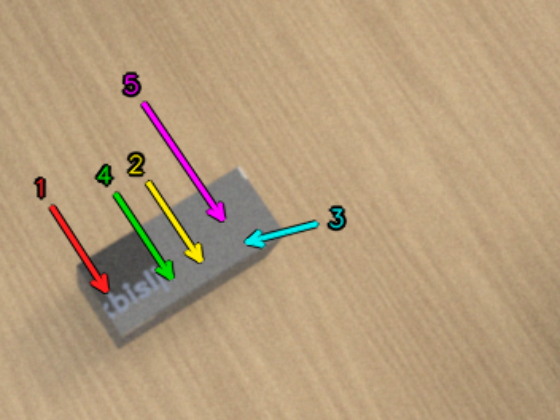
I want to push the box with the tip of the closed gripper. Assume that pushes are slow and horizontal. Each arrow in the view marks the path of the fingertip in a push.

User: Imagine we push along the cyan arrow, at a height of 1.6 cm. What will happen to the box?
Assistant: It slides along with almost no turn.
